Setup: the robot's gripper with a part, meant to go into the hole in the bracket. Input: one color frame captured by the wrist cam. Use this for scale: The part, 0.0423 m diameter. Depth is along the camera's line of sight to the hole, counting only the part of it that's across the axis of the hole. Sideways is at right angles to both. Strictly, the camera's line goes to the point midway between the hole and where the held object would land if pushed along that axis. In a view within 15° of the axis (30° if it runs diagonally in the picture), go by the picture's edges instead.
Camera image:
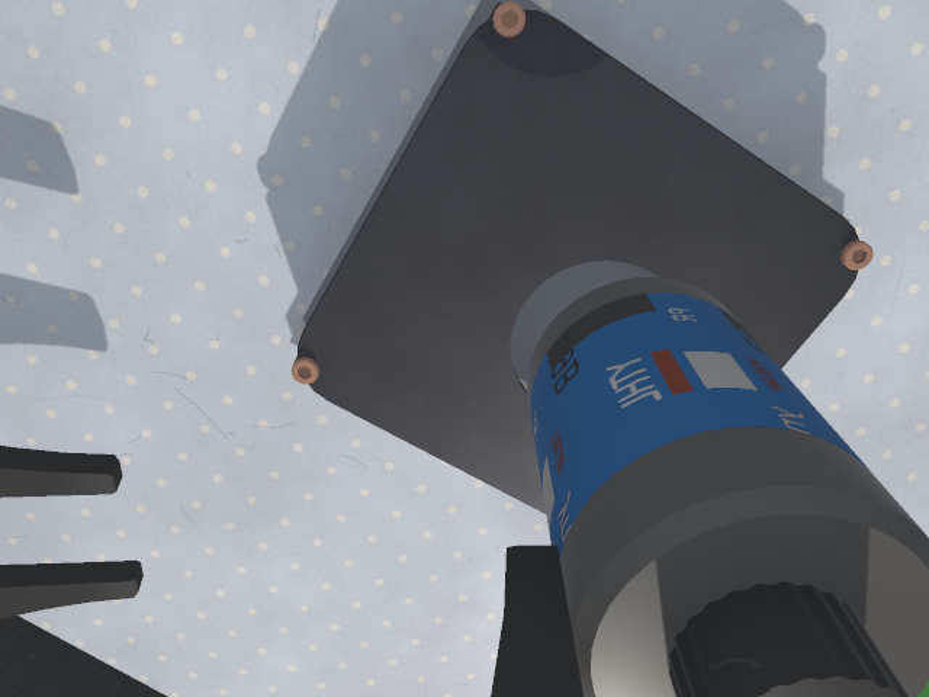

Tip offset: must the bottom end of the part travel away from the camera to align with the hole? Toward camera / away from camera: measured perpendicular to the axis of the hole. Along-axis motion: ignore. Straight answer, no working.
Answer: Yes
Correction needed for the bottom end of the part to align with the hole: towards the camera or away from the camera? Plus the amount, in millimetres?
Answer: 11.5 mm away
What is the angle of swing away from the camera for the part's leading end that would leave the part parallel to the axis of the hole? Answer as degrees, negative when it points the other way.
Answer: 1
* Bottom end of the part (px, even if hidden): [635, 377]
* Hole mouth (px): [598, 346]
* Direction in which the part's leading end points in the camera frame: [0.00, -0.41, 0.91]
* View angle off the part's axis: 29°
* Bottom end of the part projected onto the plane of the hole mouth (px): [598, 300]
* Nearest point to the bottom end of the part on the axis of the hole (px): [634, 433]
